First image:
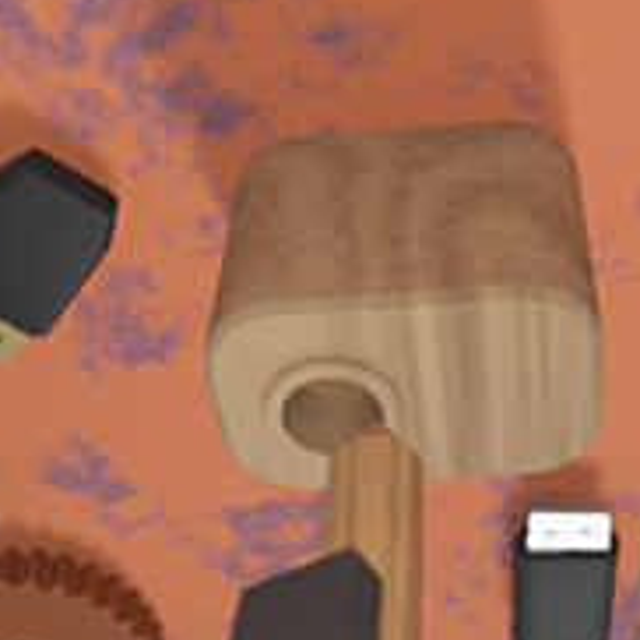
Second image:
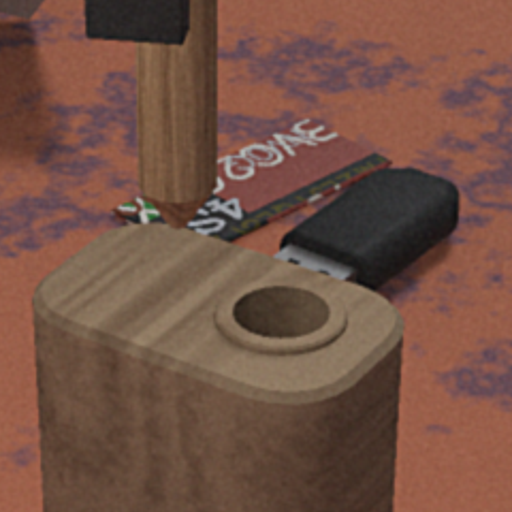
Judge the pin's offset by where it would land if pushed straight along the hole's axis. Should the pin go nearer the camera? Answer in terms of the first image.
No
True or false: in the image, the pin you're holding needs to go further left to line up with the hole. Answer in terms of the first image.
True
